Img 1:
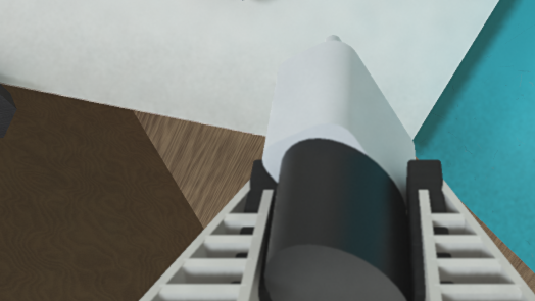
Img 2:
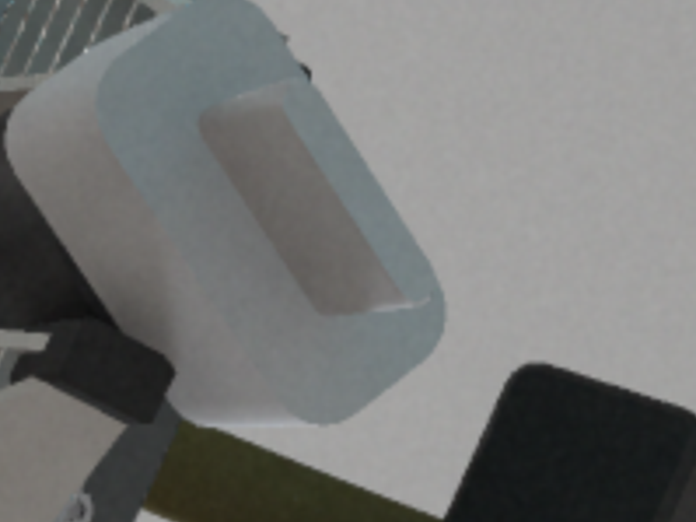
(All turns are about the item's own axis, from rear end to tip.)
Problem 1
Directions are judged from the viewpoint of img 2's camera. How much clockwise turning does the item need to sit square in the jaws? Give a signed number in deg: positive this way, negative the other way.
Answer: -28.0
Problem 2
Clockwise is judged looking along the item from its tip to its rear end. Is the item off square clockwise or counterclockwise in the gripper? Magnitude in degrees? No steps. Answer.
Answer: 28.0° clockwise
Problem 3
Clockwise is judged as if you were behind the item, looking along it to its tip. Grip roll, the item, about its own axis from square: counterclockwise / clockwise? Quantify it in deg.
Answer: 28.0° counterclockwise
